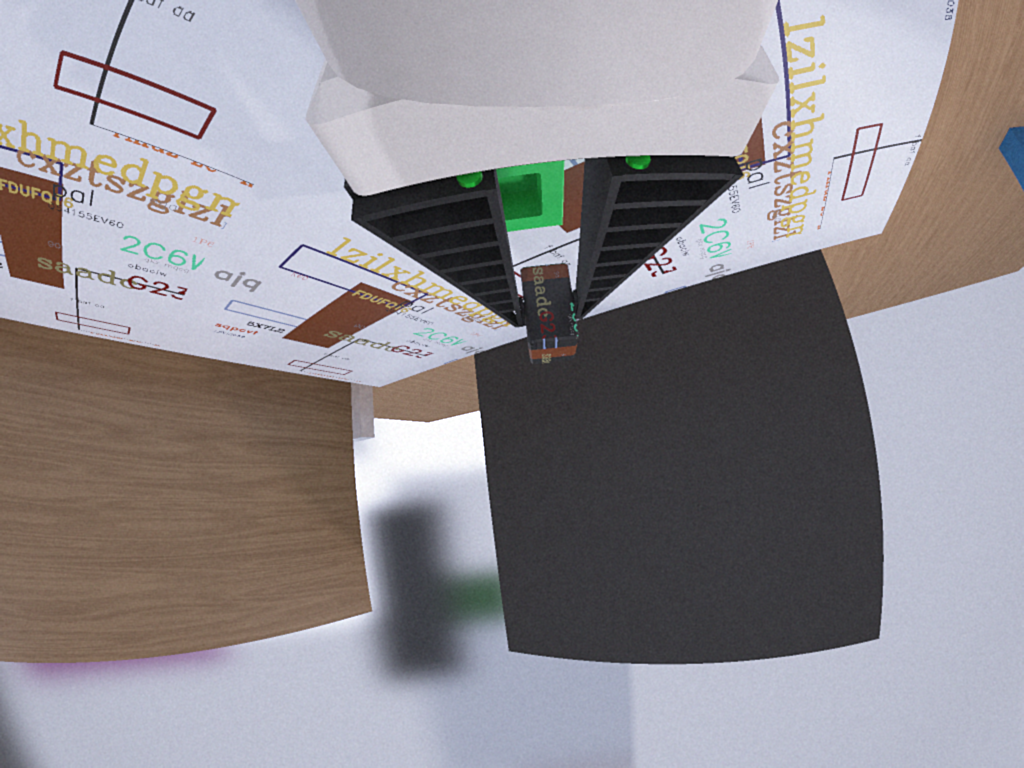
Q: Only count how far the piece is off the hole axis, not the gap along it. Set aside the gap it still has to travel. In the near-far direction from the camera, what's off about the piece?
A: It's too far from the camera.
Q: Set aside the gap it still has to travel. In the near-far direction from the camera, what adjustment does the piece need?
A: Move it nearer the camera.
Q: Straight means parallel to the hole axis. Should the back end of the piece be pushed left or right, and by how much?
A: Right, 2°
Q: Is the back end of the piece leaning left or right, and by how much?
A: Left, 2°
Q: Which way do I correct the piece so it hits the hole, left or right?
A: left
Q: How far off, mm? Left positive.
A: -4 mm
